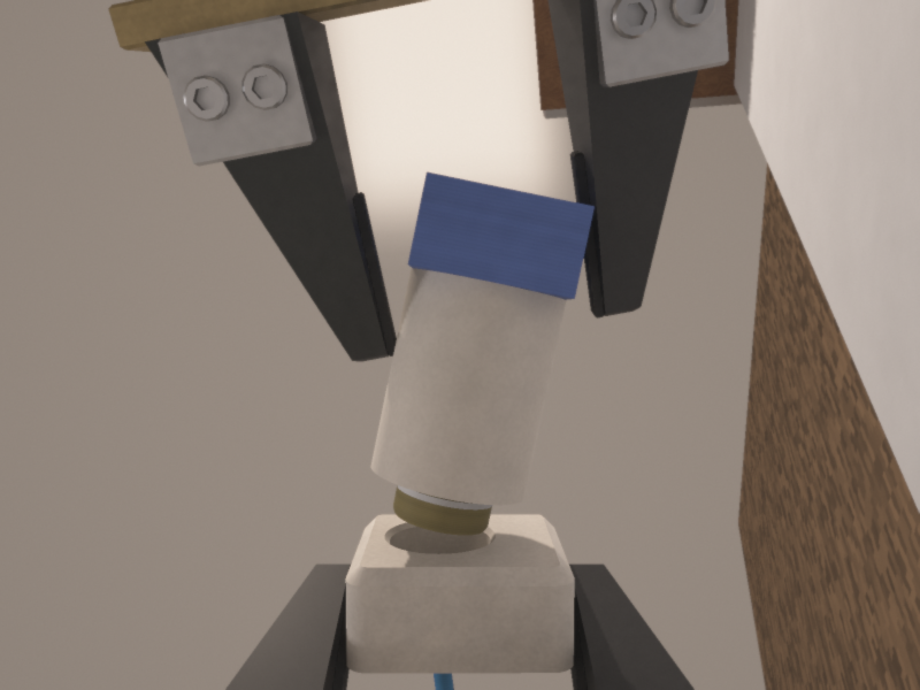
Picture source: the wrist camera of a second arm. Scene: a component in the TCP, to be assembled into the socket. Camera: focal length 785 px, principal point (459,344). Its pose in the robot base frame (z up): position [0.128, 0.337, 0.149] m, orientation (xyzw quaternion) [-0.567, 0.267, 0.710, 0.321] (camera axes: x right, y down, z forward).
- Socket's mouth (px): (440,535)
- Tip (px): (439,519)
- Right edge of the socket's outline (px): (490,534)
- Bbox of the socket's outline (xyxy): [389, 520, 490, 552]
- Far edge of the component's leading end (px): (439,507)
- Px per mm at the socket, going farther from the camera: 1.8
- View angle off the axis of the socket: 72°
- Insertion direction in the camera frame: [0.00, 1.00, 0.08]
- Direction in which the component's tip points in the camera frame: [-0.20, 0.98, 0.04]
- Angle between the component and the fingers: 28°
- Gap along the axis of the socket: 3.4 mm
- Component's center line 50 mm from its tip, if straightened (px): (438,228)
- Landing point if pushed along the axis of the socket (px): (439,538)
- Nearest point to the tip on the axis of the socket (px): (440,515)

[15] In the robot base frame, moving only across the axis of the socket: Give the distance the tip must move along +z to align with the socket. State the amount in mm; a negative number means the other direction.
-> 0.4

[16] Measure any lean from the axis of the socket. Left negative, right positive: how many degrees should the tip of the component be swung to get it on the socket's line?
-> 12°

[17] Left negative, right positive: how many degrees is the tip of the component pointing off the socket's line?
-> -12°

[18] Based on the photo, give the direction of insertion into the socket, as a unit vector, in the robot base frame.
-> [-0.80, -0.59, 0.03]

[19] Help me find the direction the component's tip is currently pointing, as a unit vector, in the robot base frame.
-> [-0.74, -0.64, 0.22]

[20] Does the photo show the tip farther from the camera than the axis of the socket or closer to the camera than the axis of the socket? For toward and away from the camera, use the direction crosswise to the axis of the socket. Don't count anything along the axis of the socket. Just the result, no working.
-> Closer

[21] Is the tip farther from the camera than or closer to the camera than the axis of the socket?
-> Closer

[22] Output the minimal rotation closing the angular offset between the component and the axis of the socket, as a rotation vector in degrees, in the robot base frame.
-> [6, -9, -4]
